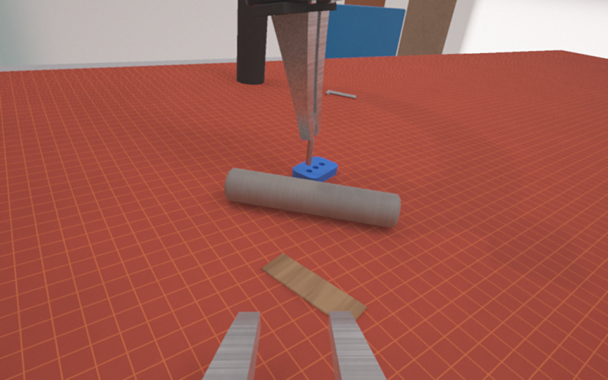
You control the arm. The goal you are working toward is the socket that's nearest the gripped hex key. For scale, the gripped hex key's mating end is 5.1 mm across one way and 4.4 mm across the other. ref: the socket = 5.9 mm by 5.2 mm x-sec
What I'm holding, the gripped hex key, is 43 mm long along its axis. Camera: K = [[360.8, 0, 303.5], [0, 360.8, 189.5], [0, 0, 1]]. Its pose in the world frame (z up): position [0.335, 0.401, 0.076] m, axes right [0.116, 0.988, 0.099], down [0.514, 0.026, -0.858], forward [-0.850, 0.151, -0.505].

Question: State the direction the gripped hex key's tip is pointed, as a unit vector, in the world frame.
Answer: [0.00, 0.01, -1.00]
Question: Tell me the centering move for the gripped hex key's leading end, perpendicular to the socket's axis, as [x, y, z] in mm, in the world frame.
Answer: [-1.8, 1.6, 0.0]
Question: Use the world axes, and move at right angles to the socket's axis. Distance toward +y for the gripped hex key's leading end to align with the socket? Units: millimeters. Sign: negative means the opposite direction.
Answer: 1.6
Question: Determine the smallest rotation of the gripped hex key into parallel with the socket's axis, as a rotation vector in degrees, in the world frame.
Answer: [0, 0, 0]
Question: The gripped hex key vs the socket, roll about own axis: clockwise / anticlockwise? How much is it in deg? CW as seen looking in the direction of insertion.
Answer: Unclear from this view: somewhere between 50.0° clockwise and 22.0° anticlockwise. I'd look again from closer, or from another side.
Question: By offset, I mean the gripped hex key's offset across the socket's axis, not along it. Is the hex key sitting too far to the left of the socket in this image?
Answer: Yes
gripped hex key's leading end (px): [308, 164]
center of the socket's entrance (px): [309, 170]
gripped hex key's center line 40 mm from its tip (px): [313, 115]
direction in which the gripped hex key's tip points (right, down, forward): [-0.09, 0.86, 0.51]
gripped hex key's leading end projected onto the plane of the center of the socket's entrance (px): [307, 171]
